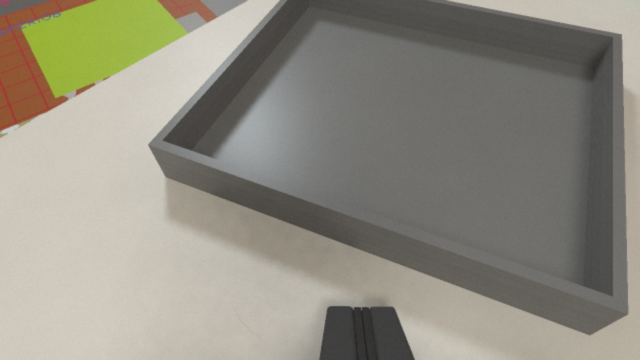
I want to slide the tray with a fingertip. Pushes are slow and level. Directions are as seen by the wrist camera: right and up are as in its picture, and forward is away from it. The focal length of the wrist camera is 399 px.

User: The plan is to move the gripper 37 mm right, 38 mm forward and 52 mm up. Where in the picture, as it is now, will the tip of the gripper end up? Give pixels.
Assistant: (439, 168)

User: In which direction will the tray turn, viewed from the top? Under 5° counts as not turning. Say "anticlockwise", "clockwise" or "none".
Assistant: anticlockwise
